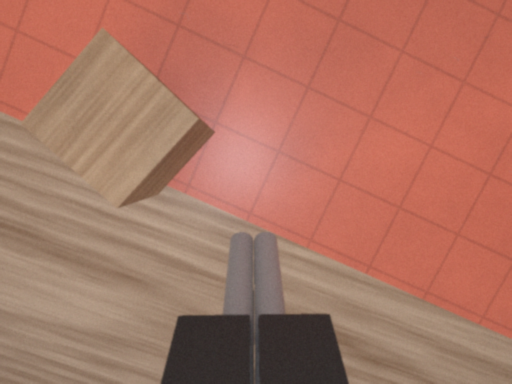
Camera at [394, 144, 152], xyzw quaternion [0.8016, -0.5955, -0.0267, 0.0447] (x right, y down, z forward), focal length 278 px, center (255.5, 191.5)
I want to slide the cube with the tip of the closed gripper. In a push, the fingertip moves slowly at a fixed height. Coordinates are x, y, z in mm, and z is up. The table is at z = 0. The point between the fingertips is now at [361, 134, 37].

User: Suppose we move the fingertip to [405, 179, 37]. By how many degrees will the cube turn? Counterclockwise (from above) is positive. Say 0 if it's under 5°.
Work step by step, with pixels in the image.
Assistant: The push goes from [253, 245] to [177, 111].
In the image, it goes mostly up.
The center of mass is at [136, 128]. Projected to the push's height, it's at [121, 124].
The push's line passes right of the center of mass.
Pushing up, right of the center of mass, turns it counterclockwise.
Answer: 28

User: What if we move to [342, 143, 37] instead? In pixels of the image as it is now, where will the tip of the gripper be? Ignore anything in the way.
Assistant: [220, 279]

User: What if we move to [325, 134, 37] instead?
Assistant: [230, 322]
